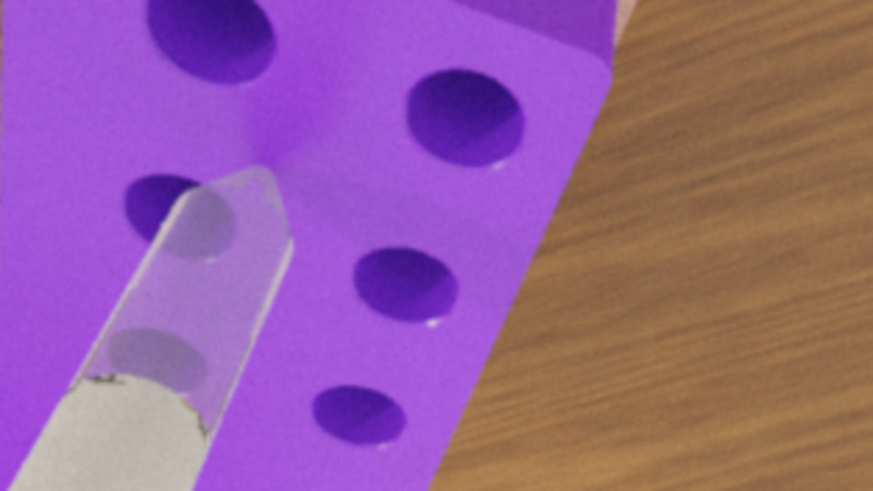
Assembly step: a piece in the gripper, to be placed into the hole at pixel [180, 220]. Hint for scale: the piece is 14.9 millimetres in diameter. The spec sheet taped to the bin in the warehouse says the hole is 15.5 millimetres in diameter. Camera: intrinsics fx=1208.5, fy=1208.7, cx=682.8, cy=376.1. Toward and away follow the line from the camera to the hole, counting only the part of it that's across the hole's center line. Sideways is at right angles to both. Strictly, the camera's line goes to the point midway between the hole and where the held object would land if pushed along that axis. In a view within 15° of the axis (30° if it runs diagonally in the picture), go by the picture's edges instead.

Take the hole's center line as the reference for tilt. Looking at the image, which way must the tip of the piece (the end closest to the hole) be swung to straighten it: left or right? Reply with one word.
left

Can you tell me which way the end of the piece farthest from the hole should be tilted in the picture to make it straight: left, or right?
Right

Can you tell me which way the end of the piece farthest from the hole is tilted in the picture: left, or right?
Left

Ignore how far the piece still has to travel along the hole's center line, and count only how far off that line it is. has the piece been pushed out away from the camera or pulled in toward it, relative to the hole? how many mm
pulled in toward the camera, 15.2 mm

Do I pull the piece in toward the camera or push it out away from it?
Push it out away from the camera, 15.2 mm.

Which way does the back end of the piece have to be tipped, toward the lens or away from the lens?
Away from the lens

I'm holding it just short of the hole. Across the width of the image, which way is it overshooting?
To the right.
